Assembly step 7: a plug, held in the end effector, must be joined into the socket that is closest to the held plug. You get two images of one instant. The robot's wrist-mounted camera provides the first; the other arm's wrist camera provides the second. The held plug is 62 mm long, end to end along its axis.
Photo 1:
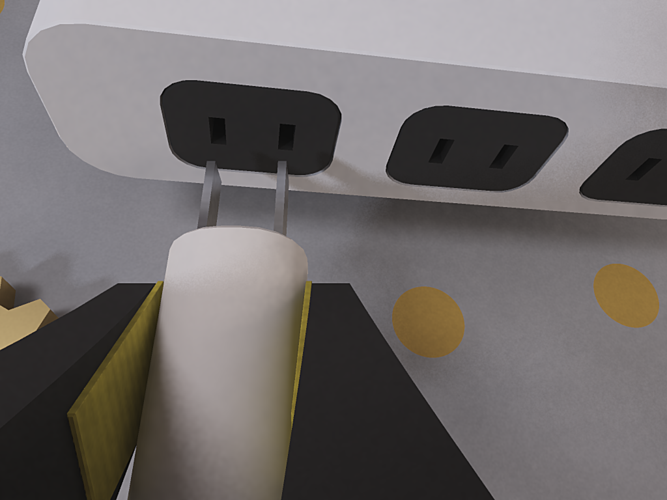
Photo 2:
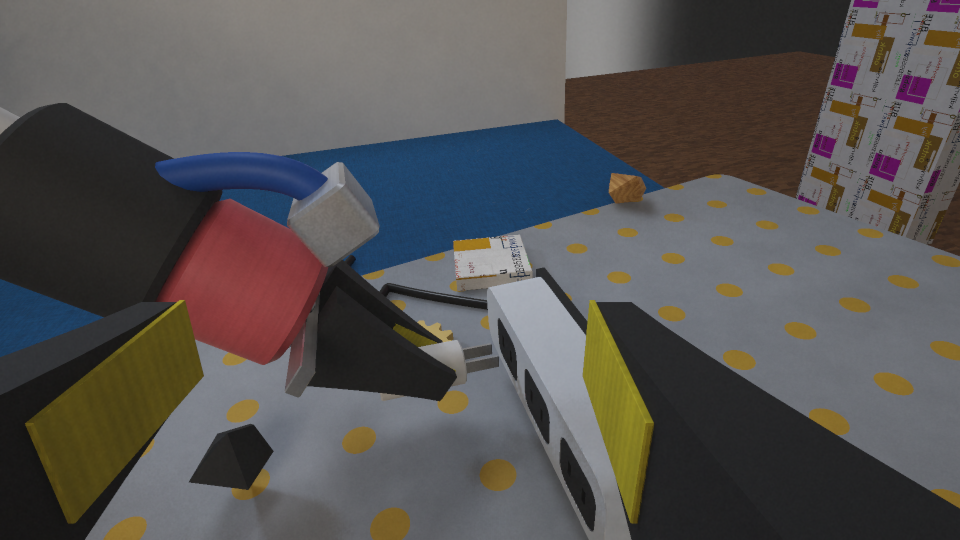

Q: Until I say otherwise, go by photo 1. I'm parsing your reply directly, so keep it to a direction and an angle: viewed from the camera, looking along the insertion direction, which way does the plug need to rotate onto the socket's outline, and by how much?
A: clockwise 8°
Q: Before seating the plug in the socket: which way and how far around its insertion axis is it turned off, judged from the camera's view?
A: counterclockwise 8°
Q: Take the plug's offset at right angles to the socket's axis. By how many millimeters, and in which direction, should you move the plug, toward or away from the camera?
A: 2.0 mm toward the camera
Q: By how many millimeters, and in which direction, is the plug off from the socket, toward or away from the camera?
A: 2.0 mm away from the camera
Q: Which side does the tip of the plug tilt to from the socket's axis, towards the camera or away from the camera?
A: away
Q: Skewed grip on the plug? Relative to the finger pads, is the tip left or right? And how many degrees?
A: 0°
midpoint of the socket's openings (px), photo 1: (252, 134)
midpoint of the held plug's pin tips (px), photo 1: (249, 170)
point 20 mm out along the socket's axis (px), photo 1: (243, 228)
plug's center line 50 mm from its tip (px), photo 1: (221, 459)
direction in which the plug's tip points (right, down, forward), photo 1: [0.00, -0.87, 0.49]
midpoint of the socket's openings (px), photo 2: (507, 348)
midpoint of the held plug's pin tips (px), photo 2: (495, 354)
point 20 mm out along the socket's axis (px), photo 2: (470, 357)
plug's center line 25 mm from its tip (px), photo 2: (449, 363)
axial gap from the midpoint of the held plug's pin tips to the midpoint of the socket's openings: 6.7 mm
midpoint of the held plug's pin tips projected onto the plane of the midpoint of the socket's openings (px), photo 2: (507, 351)
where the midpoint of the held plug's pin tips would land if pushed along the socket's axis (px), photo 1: (251, 140)
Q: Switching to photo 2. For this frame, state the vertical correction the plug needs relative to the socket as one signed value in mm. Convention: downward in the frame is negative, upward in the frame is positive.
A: +1.4 mm
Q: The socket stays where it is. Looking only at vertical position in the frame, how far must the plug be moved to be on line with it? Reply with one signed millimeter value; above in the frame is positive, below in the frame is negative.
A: +1.4 mm
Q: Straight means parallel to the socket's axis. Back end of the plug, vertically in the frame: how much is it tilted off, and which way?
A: 2°, up
